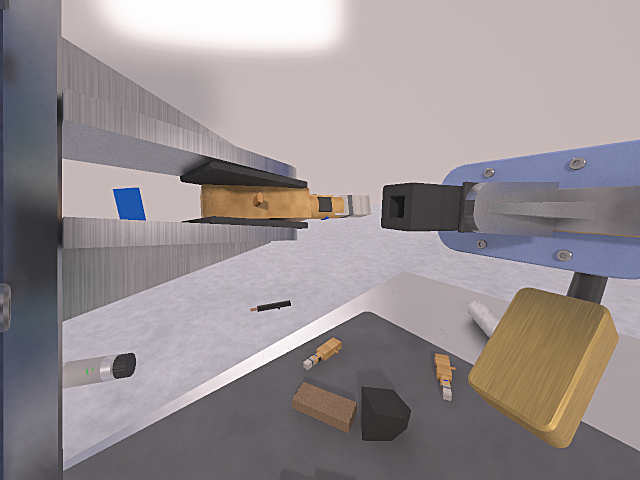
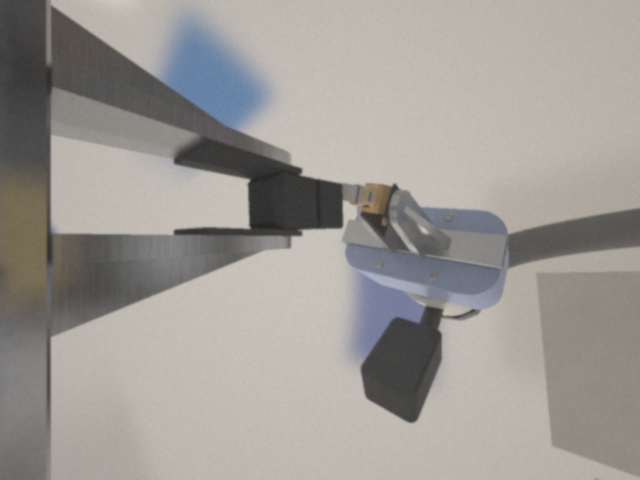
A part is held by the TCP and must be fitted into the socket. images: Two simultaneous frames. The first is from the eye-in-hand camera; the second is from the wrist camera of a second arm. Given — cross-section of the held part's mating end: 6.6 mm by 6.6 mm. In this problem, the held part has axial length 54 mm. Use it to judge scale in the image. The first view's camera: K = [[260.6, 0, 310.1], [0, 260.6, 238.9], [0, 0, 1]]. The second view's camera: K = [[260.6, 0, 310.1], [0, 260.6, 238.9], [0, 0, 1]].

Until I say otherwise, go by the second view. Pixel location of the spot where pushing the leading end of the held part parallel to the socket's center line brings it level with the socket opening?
(325, 189)

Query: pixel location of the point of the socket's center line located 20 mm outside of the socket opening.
(355, 209)

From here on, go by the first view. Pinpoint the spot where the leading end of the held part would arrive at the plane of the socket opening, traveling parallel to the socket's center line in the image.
(383, 207)

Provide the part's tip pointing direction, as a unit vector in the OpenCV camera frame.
[0.91, -0.05, 0.42]

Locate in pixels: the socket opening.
(395, 207)

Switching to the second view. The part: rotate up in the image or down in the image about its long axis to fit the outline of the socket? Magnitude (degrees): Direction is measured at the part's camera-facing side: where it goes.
Up, 12 deg

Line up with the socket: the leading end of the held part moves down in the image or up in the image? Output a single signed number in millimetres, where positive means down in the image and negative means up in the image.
6.6

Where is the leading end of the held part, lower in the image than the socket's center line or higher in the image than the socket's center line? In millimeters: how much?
Higher, 6.6 mm

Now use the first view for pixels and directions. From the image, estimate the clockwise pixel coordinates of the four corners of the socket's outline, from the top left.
(389, 196), (404, 195), (402, 218), (387, 217)

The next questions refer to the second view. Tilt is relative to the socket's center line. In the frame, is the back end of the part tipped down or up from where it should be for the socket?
down

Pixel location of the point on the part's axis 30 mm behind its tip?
(377, 199)

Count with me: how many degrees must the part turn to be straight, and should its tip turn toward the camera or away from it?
2 degrees, toward the camera.

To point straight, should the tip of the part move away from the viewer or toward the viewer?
toward

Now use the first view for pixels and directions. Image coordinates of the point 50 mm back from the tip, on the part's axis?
(217, 207)

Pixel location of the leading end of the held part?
(364, 206)

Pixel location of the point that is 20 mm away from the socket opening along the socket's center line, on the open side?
(345, 205)

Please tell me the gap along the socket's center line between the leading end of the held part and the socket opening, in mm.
8.0 mm

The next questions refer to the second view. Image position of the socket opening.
(325, 207)

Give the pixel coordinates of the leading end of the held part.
(338, 191)

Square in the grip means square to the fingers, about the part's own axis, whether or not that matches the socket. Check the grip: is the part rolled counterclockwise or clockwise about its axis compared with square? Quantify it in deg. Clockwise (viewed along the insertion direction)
Counterclockwise, 4 deg

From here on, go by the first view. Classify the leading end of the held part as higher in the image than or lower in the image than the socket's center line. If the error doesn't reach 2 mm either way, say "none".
none

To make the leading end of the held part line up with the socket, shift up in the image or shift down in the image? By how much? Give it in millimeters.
Up, 0.2 mm

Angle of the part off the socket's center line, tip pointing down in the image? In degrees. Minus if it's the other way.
-1

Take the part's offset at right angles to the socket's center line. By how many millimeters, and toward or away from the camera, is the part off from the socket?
6.7 mm away from the camera.

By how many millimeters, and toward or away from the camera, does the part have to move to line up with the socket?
6.7 mm toward the camera.
